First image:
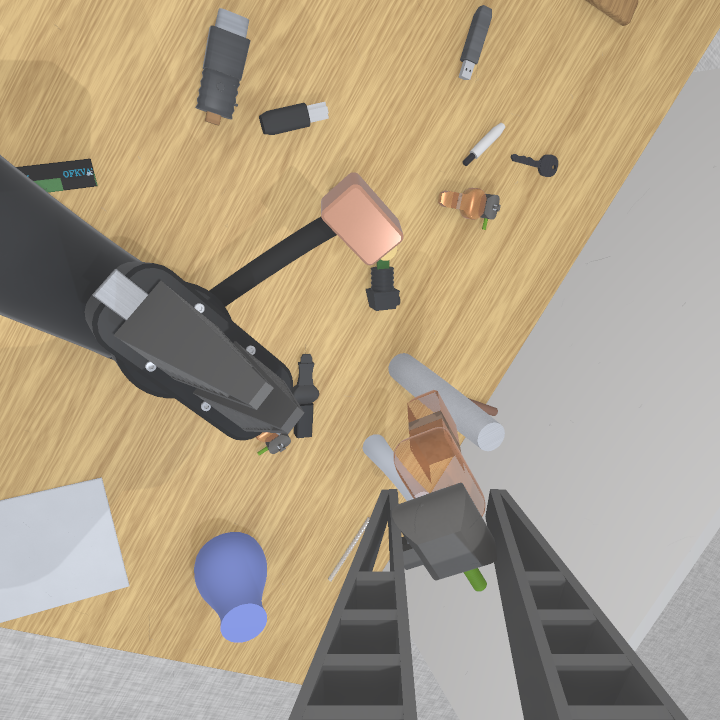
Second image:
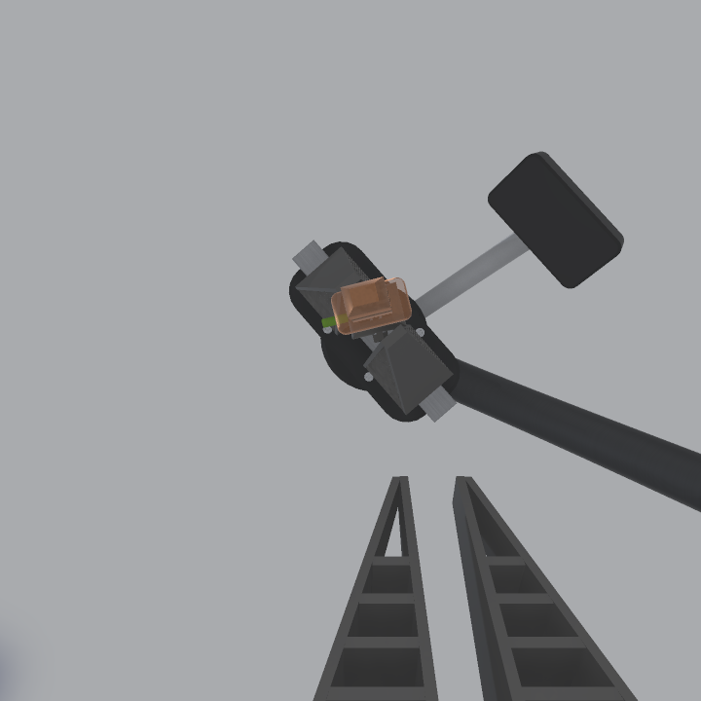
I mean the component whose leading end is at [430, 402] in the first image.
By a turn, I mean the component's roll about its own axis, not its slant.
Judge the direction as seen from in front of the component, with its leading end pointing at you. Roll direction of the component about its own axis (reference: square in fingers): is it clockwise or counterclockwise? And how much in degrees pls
Clockwise, 27 degrees
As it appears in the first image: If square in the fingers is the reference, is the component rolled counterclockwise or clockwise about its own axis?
Counterclockwise
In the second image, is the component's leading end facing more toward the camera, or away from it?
Toward
